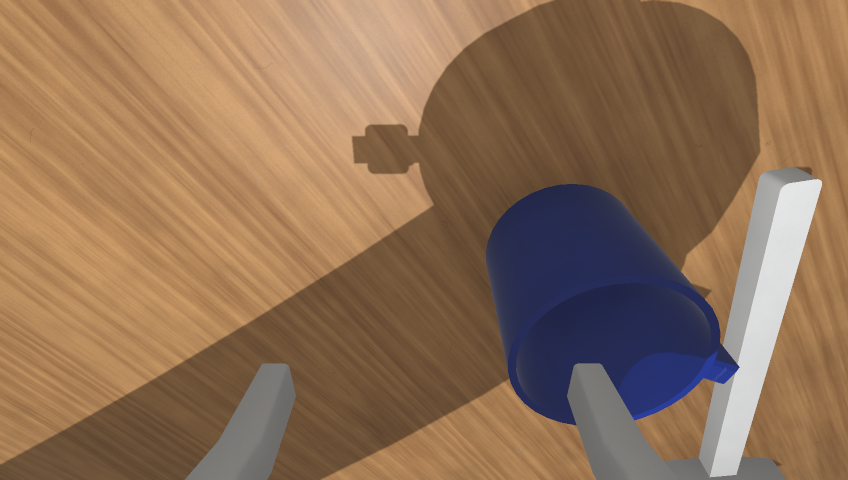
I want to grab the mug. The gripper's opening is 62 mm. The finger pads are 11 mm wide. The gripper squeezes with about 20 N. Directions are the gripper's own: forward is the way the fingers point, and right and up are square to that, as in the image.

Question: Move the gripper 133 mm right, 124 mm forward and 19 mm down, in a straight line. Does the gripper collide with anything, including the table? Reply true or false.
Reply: true
